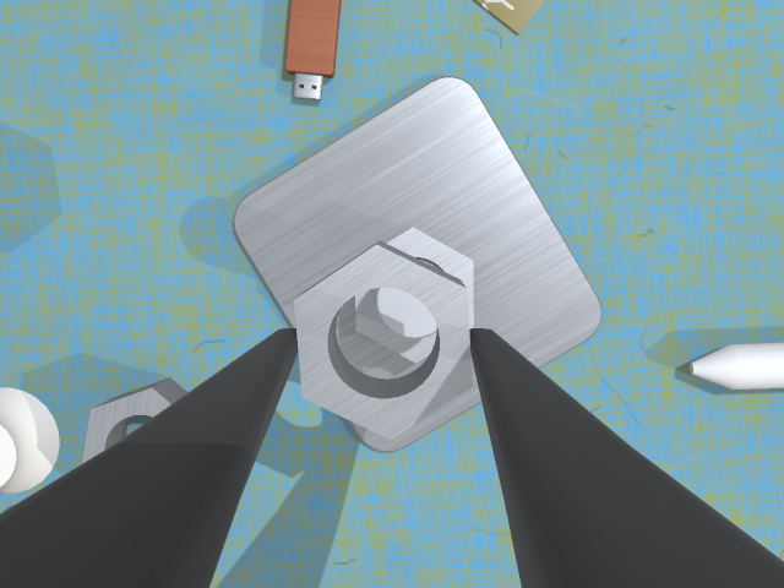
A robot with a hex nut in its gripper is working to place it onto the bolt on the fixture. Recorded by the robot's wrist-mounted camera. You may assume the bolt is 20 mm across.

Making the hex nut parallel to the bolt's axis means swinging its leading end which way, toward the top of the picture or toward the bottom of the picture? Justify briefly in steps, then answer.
Leading end at x=386, y=329
10 mm back along its center line: x=384, y=337
If it were straight, that would be at x=384, y=335
The difference has a component of 2.1 px toward the bottom of the picture
At about 5.1 px/mm, that's 2.1 / 5.1 = 0.4 mm
Its back end leans asin(0.4 / 10) = 2° that way, so its leading end points toward the top of the picture
So: Down

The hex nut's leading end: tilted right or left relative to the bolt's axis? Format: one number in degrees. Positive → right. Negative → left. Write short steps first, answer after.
Leading end at x=386, y=329
10 mm back along its center line: x=384, y=337
If it were straight, that would be at x=384, y=335
The difference has a component of 0.4 px right
At about 5.13 px/mm, that's 0.4 / 5.13 = 0.1 mm
Its back end leans asin(0.1 / 10) = 1° that way, so its leading end points left
So: -1

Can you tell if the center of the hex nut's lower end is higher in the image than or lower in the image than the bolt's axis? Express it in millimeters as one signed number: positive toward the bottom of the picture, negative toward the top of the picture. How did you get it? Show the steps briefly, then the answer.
Leading end at x=386, y=329, bolt at x=414, y=301
Gap along the axis ≈ 33.2 mm
Pushed straight on, it lands at x=390, y=314
Its miss has a component of 13.1 px toward the bottom of the picture
Scale that way ≈ 4.01 px/mm
Offset = 13.1 / 4.01 = 3.3 mm
So: 3.3
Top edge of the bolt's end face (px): x=414, y=264
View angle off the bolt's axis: 5°
